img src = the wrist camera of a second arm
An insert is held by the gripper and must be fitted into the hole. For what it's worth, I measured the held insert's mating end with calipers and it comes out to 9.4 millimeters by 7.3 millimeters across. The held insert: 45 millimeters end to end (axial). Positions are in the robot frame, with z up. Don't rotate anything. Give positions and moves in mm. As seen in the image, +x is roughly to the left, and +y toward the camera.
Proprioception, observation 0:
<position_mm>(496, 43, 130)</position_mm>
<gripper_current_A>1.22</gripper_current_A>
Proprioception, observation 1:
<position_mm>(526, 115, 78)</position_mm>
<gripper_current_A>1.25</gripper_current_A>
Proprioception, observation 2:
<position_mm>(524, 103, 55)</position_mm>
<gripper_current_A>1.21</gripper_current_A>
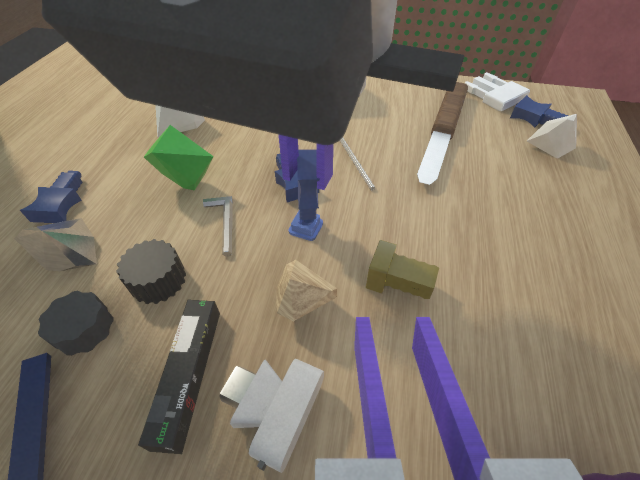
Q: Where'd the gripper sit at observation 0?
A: (496, 43, 130)

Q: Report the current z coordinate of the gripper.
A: 55 mm

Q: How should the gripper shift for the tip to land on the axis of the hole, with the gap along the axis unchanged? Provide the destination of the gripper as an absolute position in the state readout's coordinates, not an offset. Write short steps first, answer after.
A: Now at (524, 103, 55)
Move by (1, -1, 0)
x: 524 + 1 = 525
y: 103 - 1 = 102
z: 55 + 0 = 55
Answer: (525, 102, 55)
